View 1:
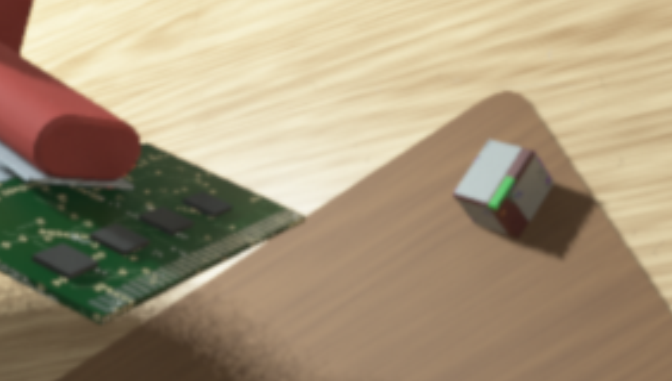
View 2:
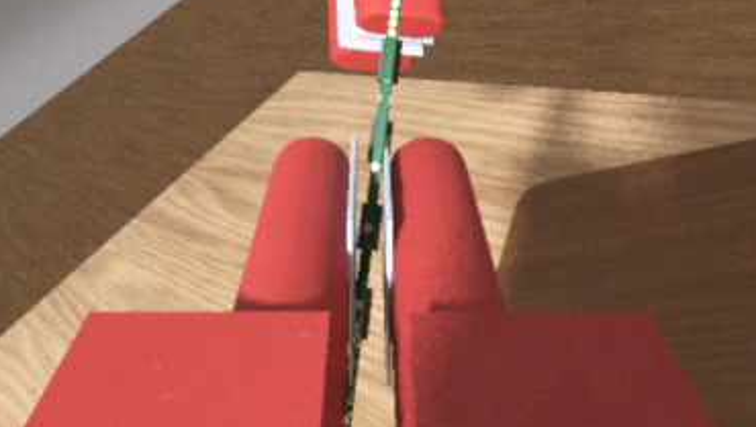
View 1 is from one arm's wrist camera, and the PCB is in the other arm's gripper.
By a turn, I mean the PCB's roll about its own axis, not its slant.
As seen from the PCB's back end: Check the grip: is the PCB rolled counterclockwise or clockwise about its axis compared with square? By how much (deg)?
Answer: Clockwise, 7 deg
